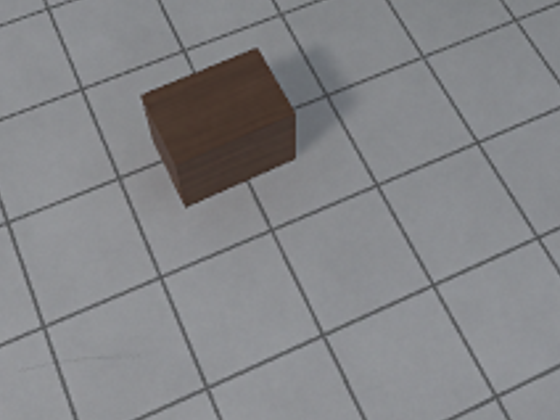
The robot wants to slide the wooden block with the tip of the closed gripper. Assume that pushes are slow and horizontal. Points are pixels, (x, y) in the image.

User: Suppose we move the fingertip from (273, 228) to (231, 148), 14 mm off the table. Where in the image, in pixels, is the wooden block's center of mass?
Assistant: (220, 128)

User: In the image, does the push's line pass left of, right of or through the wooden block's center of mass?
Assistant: Through it

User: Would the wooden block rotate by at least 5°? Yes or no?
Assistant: No
